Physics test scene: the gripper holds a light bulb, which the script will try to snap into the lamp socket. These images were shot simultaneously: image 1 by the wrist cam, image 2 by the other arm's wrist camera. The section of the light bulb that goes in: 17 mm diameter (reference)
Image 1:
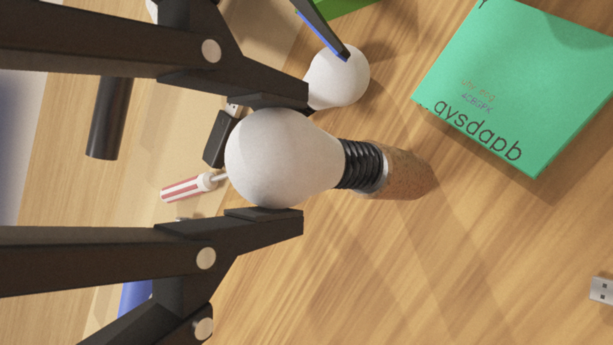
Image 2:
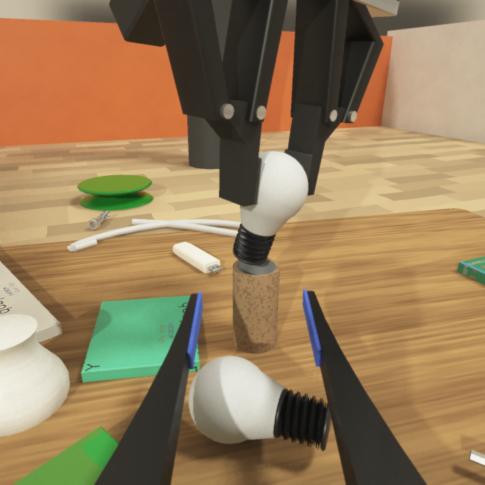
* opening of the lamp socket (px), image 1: (364, 169)
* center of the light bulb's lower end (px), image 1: (367, 166)
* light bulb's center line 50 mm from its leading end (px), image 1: (230, 154)
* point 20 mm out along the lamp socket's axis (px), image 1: (334, 164)
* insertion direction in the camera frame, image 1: [0.62, 0.07, 0.78]
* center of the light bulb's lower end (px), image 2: (249, 254)
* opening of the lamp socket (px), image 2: (256, 266)
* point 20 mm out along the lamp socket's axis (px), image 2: (257, 225)
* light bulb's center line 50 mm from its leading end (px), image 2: (282, 156)
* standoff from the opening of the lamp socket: 4.8 mm
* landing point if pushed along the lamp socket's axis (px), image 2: (249, 263)
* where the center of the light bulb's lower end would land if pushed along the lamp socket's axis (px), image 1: (374, 167)
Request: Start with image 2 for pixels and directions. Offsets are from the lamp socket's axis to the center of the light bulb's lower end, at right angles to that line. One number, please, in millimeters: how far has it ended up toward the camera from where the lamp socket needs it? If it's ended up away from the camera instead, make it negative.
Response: -2.1 mm
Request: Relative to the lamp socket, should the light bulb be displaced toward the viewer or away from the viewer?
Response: Toward the viewer
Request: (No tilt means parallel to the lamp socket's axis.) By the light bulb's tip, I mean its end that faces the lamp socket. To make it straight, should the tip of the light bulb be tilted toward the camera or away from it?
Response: The tip should be tilted 12° toward the camera.
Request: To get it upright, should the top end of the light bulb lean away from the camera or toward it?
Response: away
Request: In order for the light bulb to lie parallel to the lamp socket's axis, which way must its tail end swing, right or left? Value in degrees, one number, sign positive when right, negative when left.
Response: -15
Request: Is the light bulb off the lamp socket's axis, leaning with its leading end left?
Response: yes
